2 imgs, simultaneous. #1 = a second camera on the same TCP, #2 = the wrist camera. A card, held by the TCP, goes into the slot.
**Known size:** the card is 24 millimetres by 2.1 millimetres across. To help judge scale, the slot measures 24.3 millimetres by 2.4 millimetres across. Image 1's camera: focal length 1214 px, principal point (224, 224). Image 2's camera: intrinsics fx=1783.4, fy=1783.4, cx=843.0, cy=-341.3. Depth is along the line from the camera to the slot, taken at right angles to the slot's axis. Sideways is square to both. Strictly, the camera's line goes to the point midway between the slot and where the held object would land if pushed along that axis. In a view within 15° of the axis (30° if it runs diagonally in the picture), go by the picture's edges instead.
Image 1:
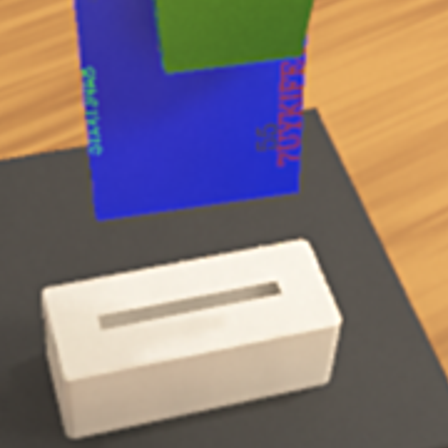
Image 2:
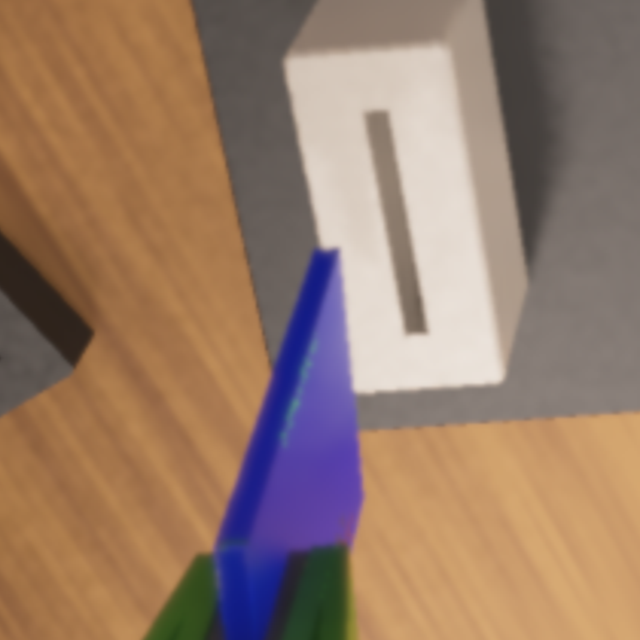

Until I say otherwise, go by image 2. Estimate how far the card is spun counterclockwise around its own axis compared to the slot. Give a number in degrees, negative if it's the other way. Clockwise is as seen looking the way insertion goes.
-5
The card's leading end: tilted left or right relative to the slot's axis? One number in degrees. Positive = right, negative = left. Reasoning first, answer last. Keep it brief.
Leading end at (340, 374)
10 mm back along its center line: (315, 461)
If it were straight, that would be at (305, 464)
The difference has a component of 8.5 px right
At about 13.25 px/mm, that's 8.5 / 13.25 = 0.6 mm
Its rear end leans asin(0.6 / 10) = 3° that way, so its leading end points left
Answer: -3
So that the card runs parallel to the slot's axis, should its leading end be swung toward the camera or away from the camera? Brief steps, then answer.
If it were straight, the card would be seen about 42° from end-on
It's seen about 38° from end-on
Its rear end leans 42 - 38 = 4° toward the camera, so its leading end points away from the camera
Answer: Toward
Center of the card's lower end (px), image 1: (197, 201)
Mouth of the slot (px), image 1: (191, 304)
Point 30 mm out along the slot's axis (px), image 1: (198, 140)
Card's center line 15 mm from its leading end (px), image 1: (194, 101)
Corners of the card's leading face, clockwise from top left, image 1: (94, 209), (293, 182), (298, 193), (96, 222)
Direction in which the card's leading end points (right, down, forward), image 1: [0.00, 0.72, 0.70]
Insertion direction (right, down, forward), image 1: [-0.05, 0.66, 0.75]
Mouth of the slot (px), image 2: (396, 225)
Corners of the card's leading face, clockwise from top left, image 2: (314, 247), (341, 245), (364, 496), (338, 497)
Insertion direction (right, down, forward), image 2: [0.00, -0.31, 0.95]
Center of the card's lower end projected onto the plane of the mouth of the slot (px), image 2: (397, 226)
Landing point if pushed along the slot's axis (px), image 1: (192, 304)
